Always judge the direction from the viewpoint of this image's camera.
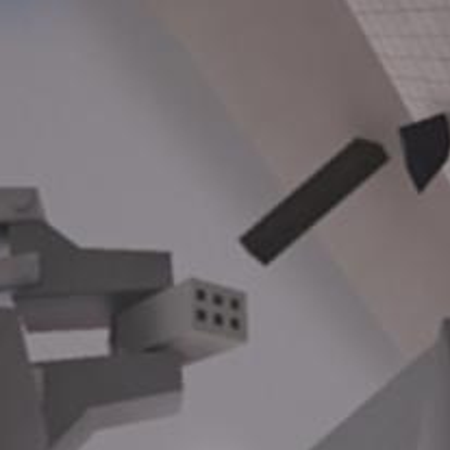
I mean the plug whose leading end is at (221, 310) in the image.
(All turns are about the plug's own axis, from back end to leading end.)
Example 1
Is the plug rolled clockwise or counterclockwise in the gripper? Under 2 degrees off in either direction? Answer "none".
clockwise
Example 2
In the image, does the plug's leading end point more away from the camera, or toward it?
toward
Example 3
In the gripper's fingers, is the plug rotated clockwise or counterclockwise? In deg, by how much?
clockwise, 4 degrees
